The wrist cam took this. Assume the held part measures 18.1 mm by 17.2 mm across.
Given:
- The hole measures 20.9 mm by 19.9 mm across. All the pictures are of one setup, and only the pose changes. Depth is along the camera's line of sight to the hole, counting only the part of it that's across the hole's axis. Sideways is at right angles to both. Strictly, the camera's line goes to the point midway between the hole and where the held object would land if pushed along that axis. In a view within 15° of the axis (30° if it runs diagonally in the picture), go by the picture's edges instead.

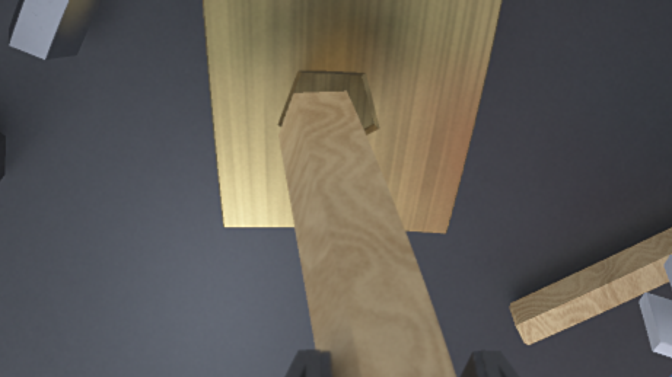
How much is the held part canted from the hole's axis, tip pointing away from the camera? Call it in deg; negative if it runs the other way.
-6
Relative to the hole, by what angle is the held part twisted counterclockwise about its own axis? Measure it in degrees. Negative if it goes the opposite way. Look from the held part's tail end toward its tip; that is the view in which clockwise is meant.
1
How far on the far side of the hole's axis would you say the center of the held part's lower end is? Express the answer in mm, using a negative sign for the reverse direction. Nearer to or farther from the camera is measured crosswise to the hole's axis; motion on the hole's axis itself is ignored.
1
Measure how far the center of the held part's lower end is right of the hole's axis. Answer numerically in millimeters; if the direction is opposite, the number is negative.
-3
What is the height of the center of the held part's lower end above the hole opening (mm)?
2 mm

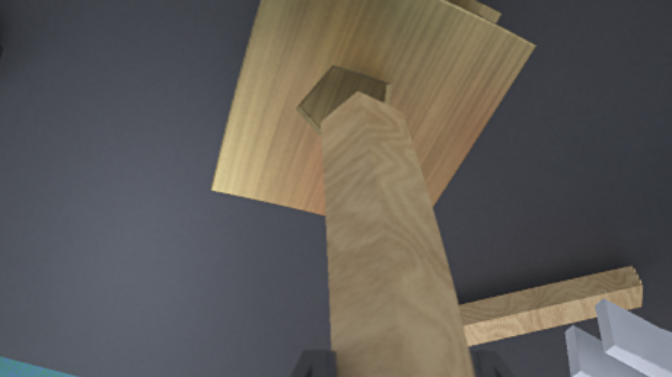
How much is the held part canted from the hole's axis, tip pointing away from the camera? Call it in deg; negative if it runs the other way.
0
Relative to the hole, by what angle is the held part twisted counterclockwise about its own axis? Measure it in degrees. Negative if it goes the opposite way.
-8
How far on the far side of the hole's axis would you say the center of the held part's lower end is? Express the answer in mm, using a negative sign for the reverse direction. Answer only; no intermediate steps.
1
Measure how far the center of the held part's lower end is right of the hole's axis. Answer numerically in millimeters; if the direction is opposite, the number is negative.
3
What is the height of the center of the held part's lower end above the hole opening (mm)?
8 mm

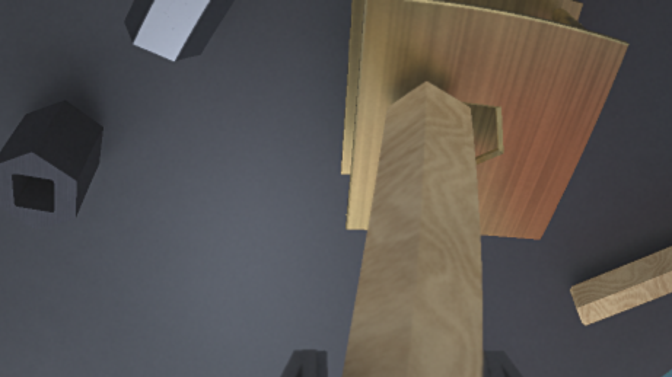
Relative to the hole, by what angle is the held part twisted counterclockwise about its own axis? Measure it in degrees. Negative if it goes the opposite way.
-23
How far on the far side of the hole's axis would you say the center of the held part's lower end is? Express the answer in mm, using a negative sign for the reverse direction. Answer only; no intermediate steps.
-12
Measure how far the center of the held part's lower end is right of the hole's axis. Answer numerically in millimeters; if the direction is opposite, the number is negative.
-6
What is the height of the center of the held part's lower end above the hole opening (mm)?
4 mm

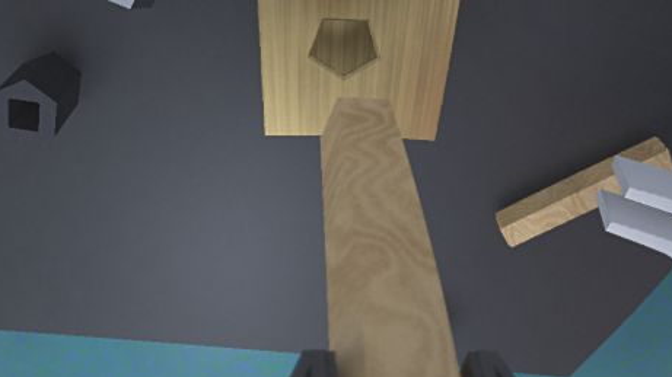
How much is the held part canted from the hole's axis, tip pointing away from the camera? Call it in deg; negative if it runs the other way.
0
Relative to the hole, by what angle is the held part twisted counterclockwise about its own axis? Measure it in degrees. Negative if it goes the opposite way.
0
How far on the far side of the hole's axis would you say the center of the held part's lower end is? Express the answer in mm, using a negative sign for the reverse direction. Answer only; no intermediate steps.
0
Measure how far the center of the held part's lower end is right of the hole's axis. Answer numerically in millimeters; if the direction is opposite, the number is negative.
0
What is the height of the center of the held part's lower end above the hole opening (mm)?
53 mm

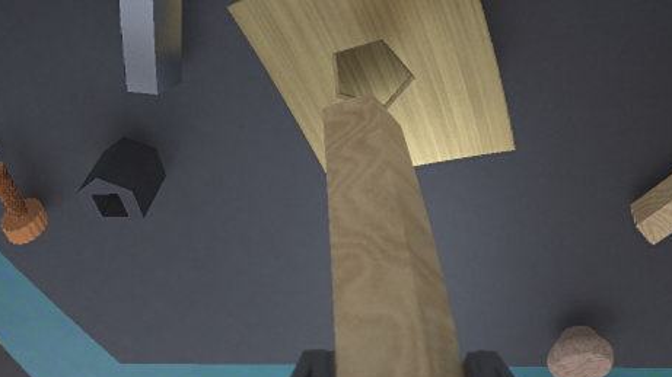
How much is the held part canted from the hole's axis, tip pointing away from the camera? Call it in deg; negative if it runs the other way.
6
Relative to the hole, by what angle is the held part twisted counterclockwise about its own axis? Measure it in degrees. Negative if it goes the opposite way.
-1
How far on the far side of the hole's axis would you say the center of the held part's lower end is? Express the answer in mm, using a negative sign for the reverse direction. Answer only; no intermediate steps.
-2
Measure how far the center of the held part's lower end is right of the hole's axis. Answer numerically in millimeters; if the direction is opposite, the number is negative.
-1
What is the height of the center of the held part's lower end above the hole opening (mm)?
28 mm

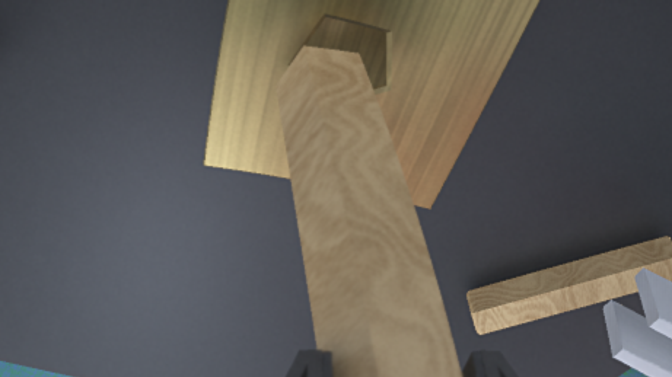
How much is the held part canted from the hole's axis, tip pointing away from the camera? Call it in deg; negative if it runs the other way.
-13
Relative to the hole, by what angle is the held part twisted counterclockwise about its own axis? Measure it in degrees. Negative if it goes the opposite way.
1
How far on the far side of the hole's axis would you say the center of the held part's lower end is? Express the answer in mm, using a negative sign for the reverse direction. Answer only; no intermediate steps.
1
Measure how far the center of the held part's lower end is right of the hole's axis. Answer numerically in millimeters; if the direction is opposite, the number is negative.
-5
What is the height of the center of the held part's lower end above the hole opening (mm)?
4 mm
